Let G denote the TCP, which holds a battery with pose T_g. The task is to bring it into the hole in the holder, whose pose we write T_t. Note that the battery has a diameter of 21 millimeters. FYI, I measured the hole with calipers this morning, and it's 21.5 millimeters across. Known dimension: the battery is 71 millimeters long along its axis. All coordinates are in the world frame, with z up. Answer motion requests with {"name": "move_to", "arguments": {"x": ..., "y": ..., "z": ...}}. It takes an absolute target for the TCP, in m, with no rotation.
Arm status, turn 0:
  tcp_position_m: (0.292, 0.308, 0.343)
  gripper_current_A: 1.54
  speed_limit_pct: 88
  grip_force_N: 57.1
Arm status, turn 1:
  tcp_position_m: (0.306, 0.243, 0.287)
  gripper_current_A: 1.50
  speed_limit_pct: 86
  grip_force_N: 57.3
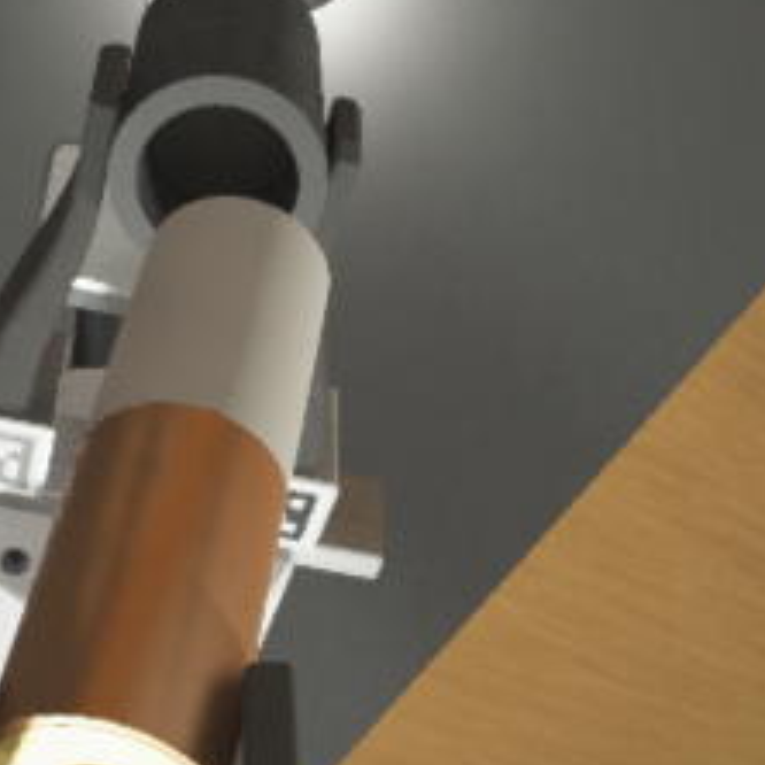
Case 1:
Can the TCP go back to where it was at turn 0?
{"name": "move_to", "arguments": {"x": 0.292, "y": 0.308, "z": 0.343}}
